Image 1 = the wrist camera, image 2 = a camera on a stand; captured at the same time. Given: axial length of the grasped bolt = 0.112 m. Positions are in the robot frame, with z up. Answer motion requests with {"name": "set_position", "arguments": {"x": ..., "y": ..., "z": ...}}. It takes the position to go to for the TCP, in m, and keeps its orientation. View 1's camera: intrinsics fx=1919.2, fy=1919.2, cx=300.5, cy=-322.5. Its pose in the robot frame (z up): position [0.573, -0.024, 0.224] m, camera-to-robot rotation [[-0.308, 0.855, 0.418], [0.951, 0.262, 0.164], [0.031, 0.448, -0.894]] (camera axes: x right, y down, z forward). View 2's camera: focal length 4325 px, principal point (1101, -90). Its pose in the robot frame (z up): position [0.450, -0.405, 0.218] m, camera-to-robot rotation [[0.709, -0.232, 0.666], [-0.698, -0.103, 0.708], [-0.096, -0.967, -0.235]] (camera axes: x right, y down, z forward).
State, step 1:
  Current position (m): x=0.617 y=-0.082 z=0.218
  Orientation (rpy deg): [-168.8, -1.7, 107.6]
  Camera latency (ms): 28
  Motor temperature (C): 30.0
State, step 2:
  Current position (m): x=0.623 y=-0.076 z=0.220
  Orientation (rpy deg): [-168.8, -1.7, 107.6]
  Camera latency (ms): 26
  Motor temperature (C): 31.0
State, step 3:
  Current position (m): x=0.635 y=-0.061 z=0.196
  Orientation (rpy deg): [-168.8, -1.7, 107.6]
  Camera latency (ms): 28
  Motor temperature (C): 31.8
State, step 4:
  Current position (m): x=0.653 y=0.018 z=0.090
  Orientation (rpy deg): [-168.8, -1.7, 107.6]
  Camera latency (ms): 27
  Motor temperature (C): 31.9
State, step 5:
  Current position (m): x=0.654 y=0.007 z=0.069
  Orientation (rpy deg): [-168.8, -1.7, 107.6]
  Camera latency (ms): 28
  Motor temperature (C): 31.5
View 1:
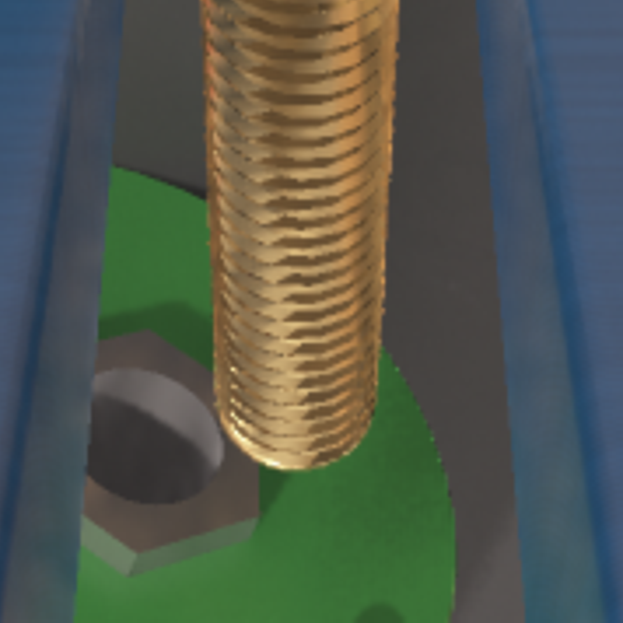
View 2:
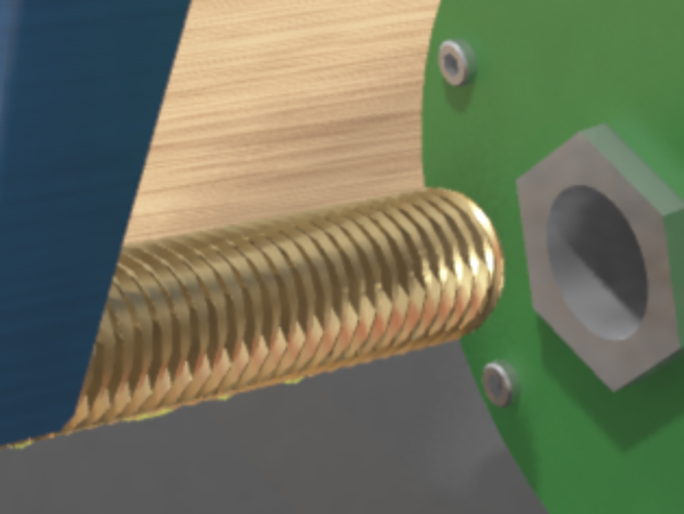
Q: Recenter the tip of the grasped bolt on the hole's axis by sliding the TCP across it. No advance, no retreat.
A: {"name": "set_position", "arguments": {"x": 0.654, "y": -0.009, "z": 0.068}}
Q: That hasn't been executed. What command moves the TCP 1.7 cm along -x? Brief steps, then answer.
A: Now at x=0.654 y=0.007 z=0.069
Move by x=-0.017 y=0.000 z=0.000
x: 0.654 - 0.017 = 0.637
y: 0.007 + 0.000 = 0.007
z: 0.069 + 0.000 = 0.069
=> {"name": "set_position", "arguments": {"x": 0.637, "y": 0.007, "z": 0.069}}
